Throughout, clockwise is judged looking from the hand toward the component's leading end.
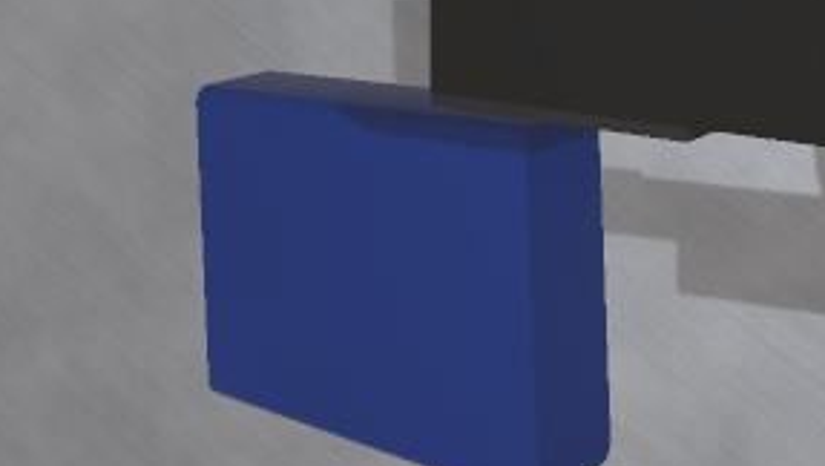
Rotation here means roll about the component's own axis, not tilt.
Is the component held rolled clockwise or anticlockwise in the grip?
anticlockwise
